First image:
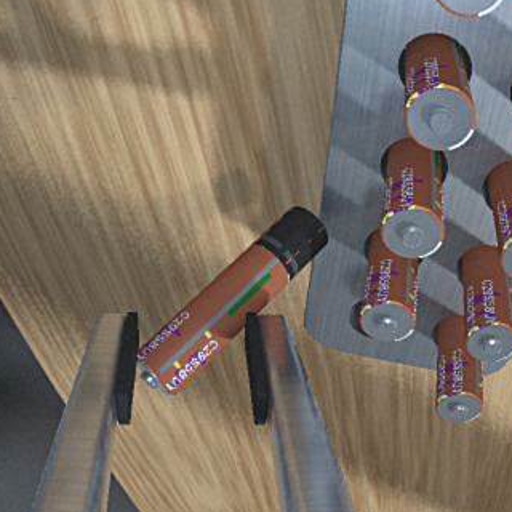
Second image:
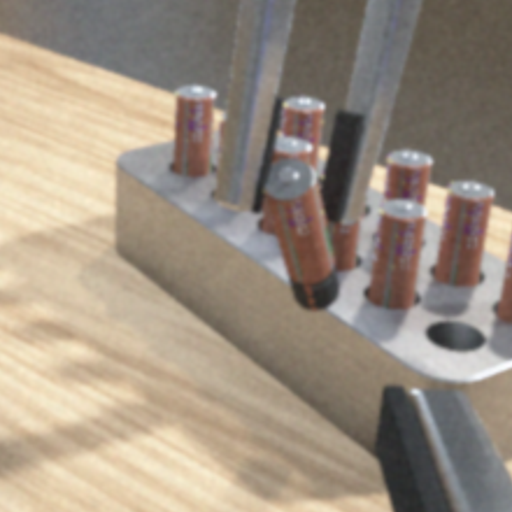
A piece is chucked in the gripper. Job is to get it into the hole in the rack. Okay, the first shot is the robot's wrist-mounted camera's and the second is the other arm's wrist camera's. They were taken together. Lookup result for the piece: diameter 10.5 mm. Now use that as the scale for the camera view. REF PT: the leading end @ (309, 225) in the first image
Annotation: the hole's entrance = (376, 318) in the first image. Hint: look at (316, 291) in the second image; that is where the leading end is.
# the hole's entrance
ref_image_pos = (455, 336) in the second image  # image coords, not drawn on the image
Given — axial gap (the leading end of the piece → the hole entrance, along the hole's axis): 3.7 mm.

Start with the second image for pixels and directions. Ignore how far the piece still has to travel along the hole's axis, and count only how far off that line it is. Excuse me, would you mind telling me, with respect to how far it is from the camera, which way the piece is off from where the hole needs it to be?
Too far from the camera
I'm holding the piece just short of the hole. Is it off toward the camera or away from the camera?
It's off away from the camera.
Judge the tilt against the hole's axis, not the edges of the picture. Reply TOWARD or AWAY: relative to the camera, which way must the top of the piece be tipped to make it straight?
AWAY
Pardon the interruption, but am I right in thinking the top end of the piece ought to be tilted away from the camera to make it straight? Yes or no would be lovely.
Yes
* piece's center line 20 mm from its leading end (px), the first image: (242, 290)
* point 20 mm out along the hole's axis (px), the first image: (367, 384)
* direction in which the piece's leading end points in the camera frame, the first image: [0.69, -0.65, 0.33]
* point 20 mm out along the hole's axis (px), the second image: (468, 254)
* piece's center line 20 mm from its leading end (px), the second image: (304, 244)
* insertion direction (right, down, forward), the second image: [-0.04, 0.87, 0.50]
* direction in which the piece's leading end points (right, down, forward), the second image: [0.20, 0.48, 0.85]
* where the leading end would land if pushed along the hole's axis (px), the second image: (315, 306)
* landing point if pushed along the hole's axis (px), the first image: (312, 215)
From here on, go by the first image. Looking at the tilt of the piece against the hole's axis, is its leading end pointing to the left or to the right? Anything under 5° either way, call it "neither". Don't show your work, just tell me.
right
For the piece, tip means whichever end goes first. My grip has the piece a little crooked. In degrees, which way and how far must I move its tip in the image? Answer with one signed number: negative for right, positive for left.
28.5°
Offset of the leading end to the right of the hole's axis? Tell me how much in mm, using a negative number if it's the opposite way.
-18.1
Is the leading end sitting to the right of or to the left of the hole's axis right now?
left
